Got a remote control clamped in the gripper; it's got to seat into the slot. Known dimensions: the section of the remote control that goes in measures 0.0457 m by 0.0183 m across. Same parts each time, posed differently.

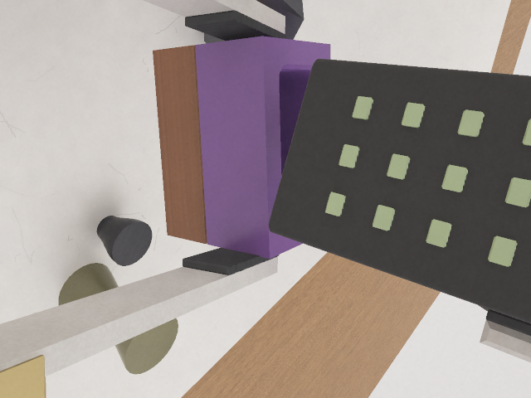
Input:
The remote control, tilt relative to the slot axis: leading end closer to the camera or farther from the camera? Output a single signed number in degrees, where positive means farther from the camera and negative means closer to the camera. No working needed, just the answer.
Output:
-1

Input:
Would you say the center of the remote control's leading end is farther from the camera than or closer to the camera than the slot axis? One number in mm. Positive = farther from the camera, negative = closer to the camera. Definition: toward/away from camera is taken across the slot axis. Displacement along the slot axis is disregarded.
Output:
-16.3

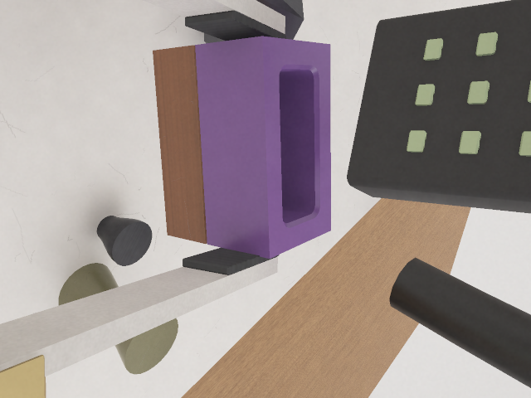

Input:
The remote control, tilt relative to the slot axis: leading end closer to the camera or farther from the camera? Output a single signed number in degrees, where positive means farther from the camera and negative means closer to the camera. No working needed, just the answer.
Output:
1

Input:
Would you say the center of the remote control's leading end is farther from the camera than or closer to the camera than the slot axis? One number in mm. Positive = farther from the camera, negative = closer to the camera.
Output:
-0.4

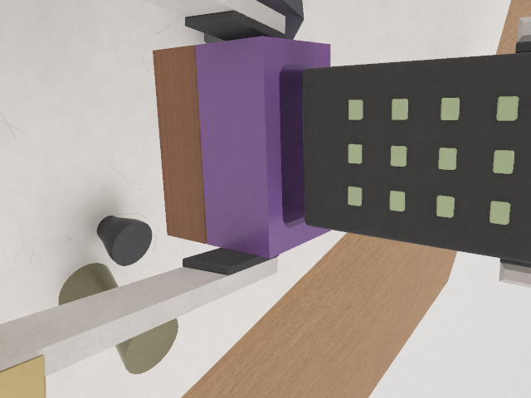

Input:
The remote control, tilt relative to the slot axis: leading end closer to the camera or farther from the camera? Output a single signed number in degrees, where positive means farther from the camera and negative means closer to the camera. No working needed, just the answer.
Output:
0

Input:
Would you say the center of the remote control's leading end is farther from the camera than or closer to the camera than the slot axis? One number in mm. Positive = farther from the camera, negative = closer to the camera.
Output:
0.0

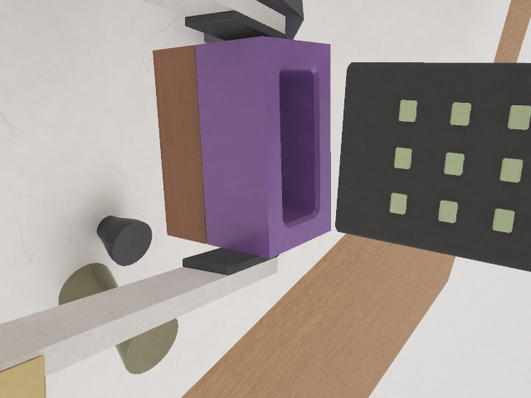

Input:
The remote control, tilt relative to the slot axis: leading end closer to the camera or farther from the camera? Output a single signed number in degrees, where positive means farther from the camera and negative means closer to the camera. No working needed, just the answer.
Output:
-6

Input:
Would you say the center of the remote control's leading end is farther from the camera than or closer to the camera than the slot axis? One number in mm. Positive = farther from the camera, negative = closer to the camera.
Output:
-2.6

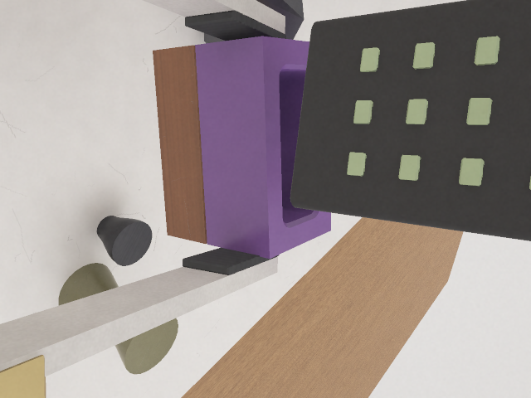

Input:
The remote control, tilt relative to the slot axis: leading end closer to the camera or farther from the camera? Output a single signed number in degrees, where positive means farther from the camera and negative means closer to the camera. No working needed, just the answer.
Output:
0

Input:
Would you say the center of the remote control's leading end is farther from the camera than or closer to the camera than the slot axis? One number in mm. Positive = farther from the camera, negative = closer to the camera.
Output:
-17.8

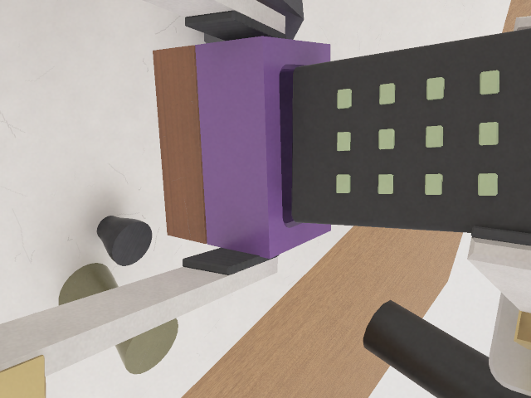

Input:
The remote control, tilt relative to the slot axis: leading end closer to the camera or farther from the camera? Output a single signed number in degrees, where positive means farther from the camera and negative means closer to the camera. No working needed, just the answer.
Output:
-2

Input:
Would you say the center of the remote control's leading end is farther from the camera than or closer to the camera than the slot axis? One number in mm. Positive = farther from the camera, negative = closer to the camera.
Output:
0.0

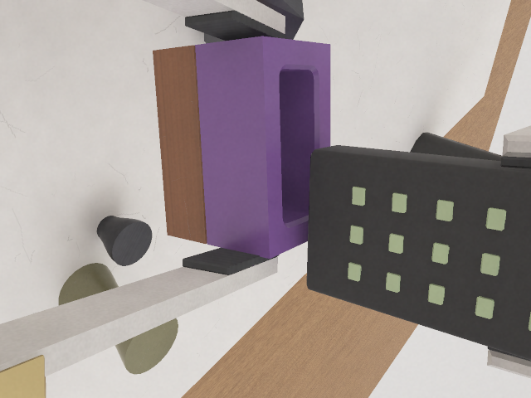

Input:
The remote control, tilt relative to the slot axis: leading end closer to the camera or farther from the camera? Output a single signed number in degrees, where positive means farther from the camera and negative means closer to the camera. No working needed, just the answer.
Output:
-1

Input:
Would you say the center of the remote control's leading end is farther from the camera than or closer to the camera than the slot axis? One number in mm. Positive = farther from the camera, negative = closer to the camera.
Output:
10.8

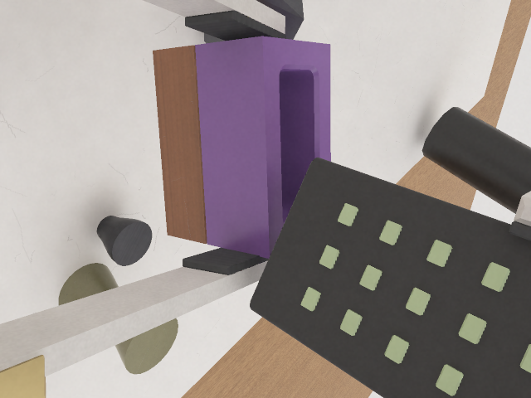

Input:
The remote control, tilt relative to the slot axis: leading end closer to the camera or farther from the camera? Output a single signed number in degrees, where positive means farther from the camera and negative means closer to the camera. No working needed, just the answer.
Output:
2

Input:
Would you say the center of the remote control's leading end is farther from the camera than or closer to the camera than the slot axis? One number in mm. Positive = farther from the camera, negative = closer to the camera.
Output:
-9.0
